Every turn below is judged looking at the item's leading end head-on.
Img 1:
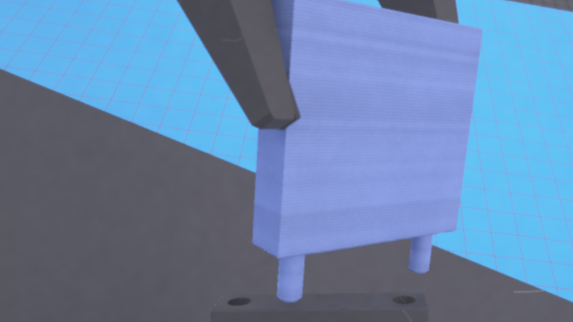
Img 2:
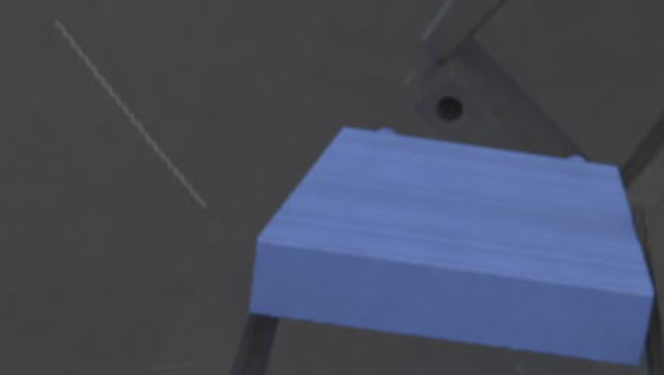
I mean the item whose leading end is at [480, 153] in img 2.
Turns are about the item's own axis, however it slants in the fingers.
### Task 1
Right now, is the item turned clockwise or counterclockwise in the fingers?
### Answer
counterclockwise

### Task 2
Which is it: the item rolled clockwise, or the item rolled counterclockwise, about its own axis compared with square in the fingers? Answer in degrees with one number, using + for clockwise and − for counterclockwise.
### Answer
-9

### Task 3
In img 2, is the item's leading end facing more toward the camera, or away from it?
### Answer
away

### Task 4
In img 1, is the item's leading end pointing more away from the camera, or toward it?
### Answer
away
